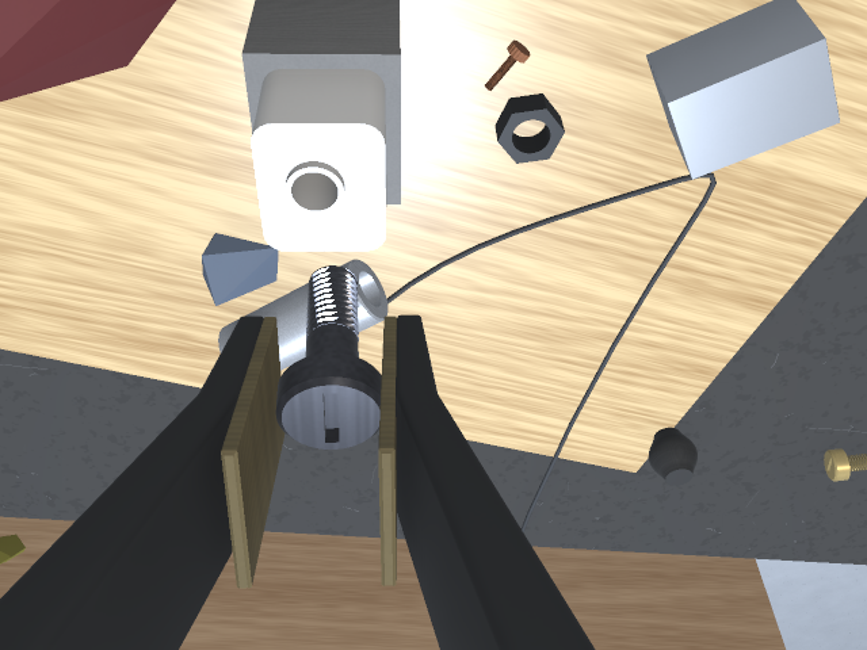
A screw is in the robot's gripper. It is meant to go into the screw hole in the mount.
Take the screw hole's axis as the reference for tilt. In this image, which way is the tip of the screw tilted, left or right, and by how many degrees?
Left, 2 degrees
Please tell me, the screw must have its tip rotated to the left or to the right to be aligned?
To the right.
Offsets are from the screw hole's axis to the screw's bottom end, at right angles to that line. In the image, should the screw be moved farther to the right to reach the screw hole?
No
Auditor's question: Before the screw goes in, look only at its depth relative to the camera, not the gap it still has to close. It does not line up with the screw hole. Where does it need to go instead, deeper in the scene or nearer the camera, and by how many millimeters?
Deeper in the scene, 4.8 mm
